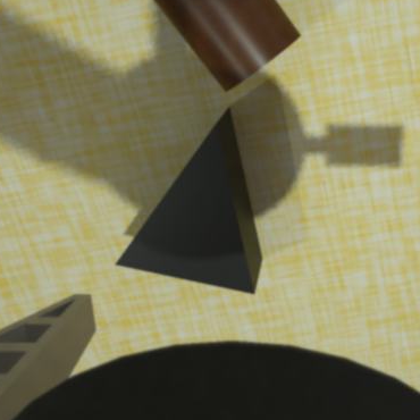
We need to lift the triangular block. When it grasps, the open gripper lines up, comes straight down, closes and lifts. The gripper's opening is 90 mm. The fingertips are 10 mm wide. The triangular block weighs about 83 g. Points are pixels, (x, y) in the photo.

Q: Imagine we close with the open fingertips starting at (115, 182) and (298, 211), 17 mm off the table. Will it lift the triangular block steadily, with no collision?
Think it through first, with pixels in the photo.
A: Way in: clear.
The fingers overlap it by 17 mm from their tips.
Width at the pads: 41 mm
Once gripped, the pads press on it about 25° from head-on.
Weight: about 83 g
Center of mass: (203, 215), 10 mm horizontally from the middle of where it's gripped
The pads can hold that.
Answer: Yes
